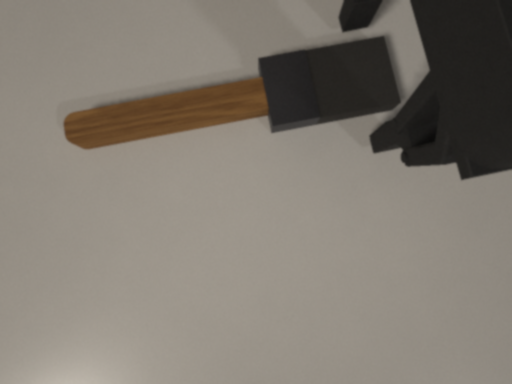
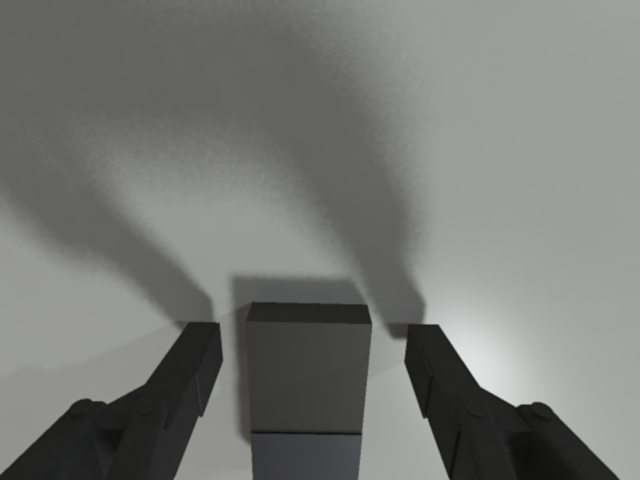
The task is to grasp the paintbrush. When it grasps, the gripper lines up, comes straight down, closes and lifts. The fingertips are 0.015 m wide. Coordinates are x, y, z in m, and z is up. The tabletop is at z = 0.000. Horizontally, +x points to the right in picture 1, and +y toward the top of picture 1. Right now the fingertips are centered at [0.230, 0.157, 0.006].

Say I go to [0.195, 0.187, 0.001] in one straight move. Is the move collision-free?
No.
